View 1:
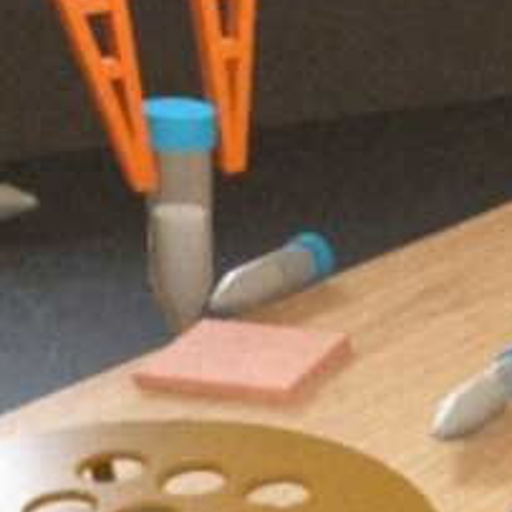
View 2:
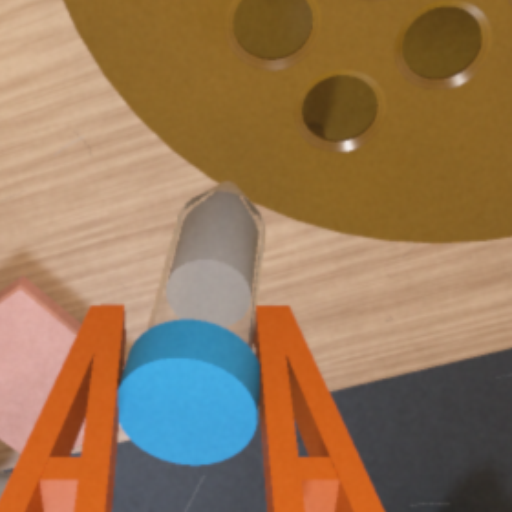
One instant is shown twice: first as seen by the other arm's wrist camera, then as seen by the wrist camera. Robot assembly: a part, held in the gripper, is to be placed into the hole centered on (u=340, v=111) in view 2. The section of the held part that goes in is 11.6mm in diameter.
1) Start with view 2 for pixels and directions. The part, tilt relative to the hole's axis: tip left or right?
right
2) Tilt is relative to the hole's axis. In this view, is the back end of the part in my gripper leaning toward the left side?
Yes
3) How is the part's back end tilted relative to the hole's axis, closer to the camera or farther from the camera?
closer
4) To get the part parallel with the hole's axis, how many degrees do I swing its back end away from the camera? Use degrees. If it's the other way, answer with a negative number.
4.6
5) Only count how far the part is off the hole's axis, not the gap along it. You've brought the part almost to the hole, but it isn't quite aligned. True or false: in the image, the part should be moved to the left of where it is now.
False
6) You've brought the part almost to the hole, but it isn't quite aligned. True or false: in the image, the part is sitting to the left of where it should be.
True
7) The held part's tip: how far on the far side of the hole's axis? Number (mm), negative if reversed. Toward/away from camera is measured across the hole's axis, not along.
-4.1
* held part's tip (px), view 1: (182, 332)
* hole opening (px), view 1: (112, 465)
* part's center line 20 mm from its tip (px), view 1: (180, 234)
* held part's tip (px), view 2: (228, 190)
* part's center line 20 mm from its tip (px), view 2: (212, 273)
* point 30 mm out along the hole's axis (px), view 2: (365, 219)
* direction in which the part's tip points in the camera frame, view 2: [0.12, -0.52, 0.85]
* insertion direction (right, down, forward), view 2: [0.01, -0.58, 0.82]
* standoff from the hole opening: 24.7 mm
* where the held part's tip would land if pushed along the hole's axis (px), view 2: (226, 105)
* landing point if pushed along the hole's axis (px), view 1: (199, 444)
